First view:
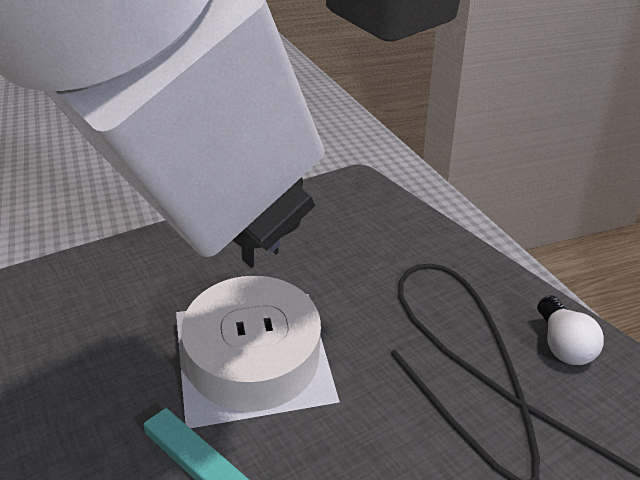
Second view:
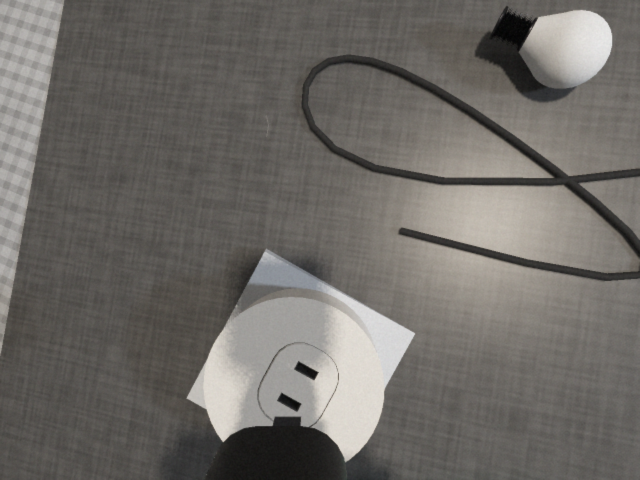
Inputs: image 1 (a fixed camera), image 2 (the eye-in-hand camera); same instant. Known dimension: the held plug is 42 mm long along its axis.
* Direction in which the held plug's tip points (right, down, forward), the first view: [-0.06, 0.72, 0.69]
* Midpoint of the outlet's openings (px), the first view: [254, 326]
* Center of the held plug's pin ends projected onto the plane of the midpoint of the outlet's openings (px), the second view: [303, 377]

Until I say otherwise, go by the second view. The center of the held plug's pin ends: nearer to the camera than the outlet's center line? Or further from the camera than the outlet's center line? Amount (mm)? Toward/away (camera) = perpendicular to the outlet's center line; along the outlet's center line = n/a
Nearer, 4 mm

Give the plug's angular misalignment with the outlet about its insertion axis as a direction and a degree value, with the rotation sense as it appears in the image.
anticlockwise 28 deg

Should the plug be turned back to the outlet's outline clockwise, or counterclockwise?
clockwise
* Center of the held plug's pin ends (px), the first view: [260, 257]
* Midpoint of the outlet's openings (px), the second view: [297, 386]

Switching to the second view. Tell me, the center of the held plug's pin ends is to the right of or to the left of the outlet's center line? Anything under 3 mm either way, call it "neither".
neither
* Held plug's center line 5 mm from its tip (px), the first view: [260, 248]
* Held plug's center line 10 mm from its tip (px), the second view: [284, 471]
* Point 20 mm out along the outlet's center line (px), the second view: [290, 412]
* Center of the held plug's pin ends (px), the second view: [288, 445]
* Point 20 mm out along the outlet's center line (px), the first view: [253, 296]
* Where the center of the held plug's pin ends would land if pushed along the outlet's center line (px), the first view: [262, 325]

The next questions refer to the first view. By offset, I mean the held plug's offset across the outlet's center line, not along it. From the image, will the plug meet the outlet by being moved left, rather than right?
Yes

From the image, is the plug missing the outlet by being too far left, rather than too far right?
No
